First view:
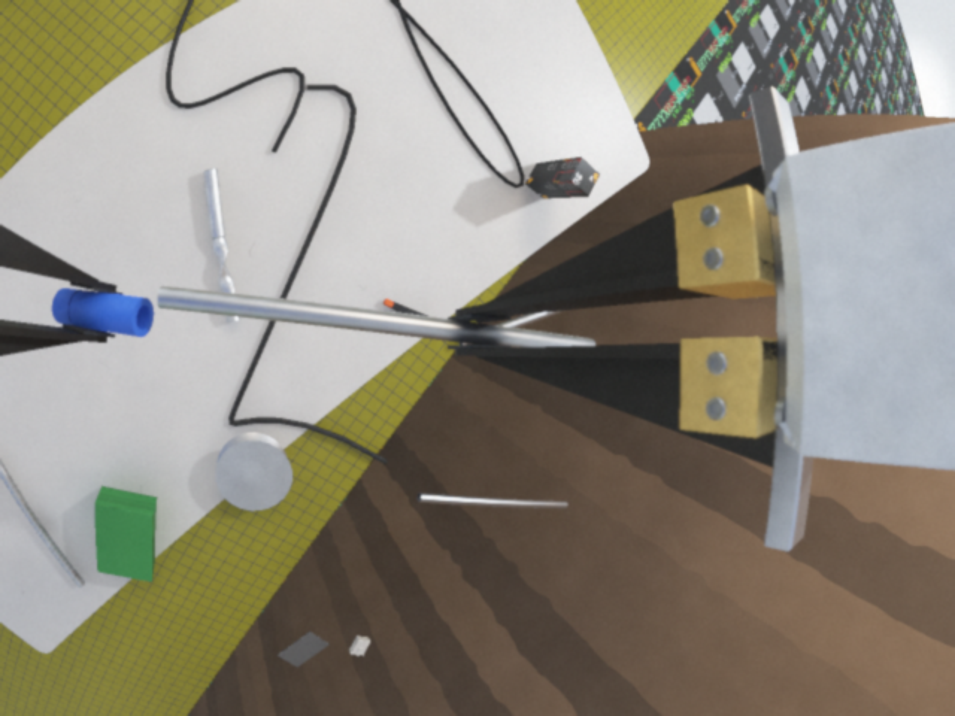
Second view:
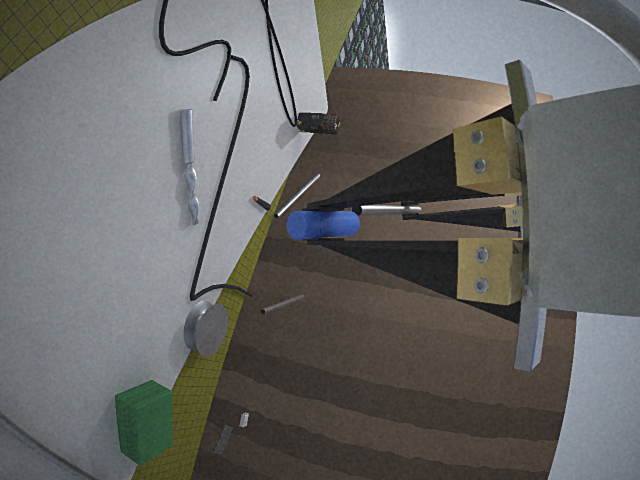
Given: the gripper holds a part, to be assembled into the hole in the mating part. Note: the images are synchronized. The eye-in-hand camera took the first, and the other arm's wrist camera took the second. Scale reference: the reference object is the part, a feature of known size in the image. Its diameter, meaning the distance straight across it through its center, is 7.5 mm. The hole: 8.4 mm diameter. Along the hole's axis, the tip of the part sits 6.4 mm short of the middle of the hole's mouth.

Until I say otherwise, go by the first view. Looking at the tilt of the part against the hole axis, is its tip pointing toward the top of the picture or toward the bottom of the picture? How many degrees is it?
1° down

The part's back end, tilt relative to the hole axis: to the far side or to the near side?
Far side

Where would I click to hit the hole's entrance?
(143, 317)

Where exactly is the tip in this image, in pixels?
(161, 297)

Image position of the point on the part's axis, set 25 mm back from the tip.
(229, 304)

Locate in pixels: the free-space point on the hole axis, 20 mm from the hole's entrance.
(191, 324)

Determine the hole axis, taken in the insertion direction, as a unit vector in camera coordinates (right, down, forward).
[-0.99, -0.14, -0.08]

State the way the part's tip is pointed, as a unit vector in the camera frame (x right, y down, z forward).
[-0.95, -0.11, -0.29]

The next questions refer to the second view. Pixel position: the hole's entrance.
(350, 223)

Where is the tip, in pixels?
(356, 210)

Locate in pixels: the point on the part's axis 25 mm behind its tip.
(372, 210)

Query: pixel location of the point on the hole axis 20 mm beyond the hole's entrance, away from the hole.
(370, 222)

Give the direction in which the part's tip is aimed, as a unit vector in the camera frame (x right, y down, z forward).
[-0.51, 0.08, -0.86]

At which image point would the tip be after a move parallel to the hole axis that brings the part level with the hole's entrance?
(349, 210)

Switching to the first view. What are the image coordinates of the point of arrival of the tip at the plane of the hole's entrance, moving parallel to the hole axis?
(146, 295)
